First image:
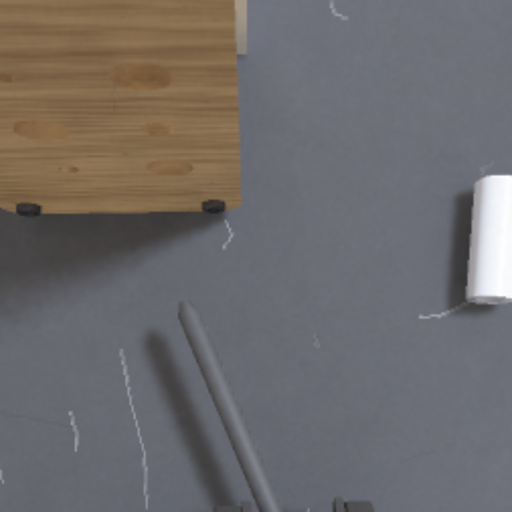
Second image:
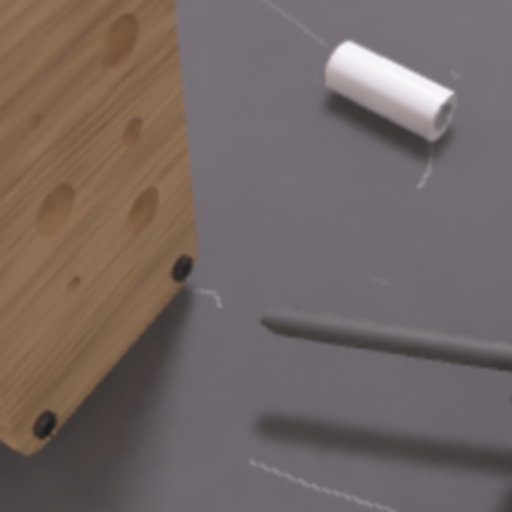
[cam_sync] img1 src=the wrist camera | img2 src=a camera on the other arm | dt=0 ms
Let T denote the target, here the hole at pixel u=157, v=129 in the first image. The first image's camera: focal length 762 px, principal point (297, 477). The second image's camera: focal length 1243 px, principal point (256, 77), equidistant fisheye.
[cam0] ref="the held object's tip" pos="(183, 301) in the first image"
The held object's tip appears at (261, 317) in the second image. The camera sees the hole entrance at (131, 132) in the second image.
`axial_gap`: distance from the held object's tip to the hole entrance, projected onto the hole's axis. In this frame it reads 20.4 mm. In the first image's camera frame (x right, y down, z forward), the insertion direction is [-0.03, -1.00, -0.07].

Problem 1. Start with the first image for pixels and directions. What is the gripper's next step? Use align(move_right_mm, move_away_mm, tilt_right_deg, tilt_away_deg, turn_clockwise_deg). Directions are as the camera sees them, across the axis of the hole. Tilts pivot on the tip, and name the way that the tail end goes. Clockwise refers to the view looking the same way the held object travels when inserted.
align(-3.0, -29.6, -20, 1, 0)
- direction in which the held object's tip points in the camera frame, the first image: [-0.38, -0.92, -0.09]
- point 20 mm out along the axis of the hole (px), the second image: (252, 189)
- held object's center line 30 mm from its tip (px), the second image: (459, 349)
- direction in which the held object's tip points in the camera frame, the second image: [-0.98, -0.14, 0.17]
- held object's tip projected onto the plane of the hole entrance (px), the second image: (152, 261)
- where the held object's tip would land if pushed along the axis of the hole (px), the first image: (178, 191)

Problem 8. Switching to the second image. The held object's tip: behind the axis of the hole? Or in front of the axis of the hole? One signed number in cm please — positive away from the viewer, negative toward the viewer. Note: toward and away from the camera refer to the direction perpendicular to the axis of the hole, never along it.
2.52

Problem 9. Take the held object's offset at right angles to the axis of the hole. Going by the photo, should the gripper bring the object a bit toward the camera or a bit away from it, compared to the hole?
A bit toward the camera, 25.2 mm.
